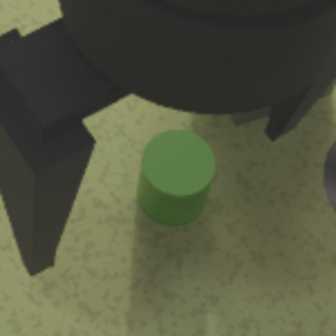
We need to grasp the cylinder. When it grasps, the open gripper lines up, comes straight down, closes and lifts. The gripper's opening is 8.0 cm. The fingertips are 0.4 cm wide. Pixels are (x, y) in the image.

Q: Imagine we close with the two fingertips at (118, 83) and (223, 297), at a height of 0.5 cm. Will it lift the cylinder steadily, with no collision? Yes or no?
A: Yes
